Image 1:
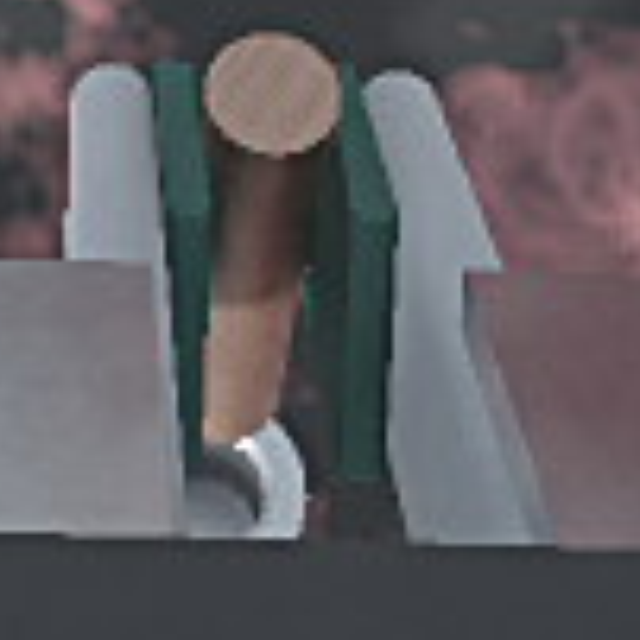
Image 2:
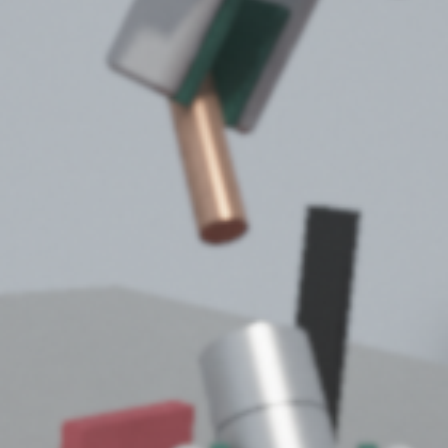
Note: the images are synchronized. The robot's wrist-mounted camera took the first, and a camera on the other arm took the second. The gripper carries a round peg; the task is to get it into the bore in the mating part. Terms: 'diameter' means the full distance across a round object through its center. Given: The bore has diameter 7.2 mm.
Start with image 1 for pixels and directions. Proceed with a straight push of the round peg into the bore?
Yes. It's lined up and straight, so push it straight in.
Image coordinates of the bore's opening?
[209, 487]
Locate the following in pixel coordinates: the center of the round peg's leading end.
[224, 389]
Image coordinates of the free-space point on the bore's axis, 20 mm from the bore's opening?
[230, 360]
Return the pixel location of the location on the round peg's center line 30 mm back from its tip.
[264, 146]
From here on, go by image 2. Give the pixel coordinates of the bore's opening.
[252, 350]
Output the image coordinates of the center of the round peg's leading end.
[223, 231]
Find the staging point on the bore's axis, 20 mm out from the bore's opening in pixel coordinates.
[217, 202]
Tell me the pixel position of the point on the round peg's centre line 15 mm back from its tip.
[199, 131]
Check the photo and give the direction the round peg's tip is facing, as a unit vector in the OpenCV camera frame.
[0.19, 0.84, -0.52]
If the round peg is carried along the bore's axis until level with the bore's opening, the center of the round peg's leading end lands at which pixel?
[252, 350]
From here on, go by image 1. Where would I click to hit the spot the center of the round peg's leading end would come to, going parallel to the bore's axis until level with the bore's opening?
[207, 487]
